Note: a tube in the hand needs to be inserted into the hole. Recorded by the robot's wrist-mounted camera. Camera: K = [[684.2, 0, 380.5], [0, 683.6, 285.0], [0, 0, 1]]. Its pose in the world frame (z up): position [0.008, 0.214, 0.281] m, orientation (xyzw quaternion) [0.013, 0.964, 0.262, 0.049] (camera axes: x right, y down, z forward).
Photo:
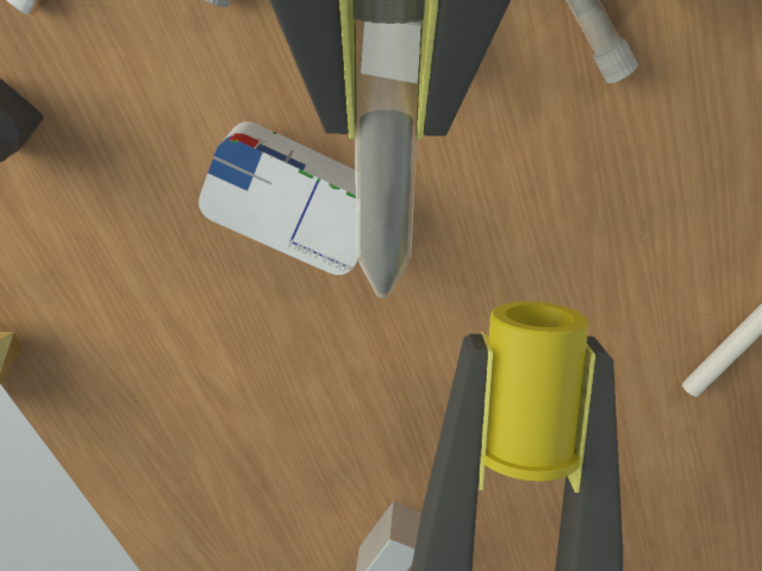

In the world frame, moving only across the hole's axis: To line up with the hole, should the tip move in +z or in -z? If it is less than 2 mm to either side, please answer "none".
-z
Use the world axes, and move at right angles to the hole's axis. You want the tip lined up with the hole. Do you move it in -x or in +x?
-x
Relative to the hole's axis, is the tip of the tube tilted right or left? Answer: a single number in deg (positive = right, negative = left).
-2
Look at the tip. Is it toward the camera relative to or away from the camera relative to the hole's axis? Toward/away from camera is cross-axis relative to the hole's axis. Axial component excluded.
toward
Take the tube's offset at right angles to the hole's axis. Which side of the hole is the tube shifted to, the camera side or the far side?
The camera side, 10 mm.
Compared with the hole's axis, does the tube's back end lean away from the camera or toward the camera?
toward
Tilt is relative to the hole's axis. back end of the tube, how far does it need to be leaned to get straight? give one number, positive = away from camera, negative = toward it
+19°
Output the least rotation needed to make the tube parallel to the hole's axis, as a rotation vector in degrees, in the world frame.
[19, -1, 1]
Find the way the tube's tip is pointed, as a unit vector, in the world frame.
[0.07, 0.99, -0.10]
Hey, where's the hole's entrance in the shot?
[539, 315]
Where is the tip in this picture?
[383, 294]
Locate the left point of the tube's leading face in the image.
[376, 293]
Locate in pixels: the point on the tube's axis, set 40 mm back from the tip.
[387, 62]
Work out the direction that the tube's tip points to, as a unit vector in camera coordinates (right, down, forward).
[-0.01, 0.81, 0.59]
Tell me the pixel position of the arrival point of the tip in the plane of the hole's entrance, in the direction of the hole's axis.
[382, 324]
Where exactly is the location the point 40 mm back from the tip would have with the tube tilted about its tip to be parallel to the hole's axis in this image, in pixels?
[388, 48]
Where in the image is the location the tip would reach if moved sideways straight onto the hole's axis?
[541, 286]
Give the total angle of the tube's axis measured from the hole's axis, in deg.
19 degrees
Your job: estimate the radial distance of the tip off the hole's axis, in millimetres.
30 mm
